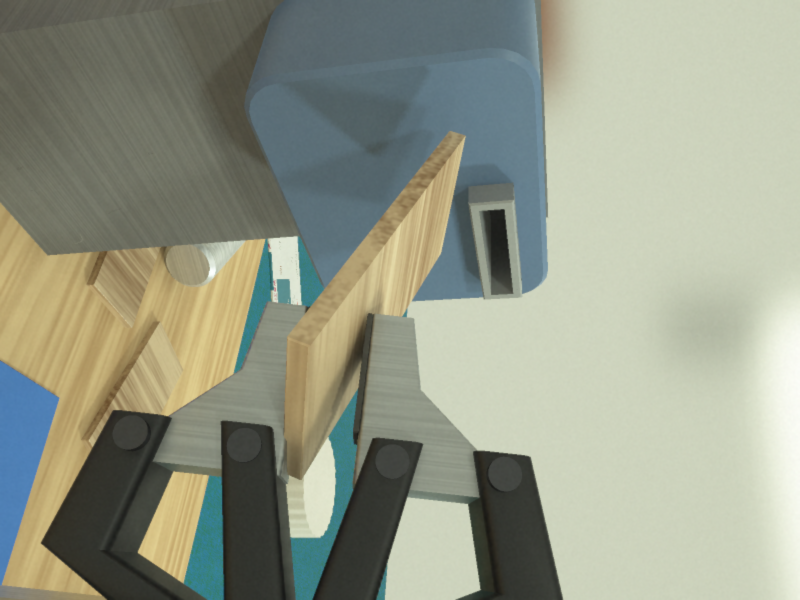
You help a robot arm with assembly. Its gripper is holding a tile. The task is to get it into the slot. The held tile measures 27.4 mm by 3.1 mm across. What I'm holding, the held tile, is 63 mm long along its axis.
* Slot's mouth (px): (497, 255)
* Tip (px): (445, 195)
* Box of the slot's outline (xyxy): [478, 208, 513, 295]
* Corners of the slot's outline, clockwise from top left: (478, 210), (504, 208), (513, 293), (491, 295)
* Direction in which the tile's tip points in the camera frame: [0.36, -0.57, 0.74]
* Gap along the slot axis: 4.8 mm
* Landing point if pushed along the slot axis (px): (446, 178)
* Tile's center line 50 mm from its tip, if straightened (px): (434, 423)
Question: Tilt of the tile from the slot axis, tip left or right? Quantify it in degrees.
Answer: Right, 16.1 degrees
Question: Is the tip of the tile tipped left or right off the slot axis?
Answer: Right
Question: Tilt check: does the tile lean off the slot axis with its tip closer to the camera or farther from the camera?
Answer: Farther
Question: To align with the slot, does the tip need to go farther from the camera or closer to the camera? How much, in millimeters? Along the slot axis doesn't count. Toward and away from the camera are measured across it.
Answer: Farther, 23.8 mm
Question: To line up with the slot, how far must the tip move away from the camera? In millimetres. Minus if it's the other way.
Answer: 23.8
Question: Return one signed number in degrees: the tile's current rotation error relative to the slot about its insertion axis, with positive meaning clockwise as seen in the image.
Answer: 15.3
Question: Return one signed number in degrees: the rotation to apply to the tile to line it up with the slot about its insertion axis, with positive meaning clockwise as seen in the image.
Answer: -15.3
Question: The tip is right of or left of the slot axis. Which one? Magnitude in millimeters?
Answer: Left, 11.1 mm
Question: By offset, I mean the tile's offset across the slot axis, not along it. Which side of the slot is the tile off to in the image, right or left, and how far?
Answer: Left, 11.1 mm
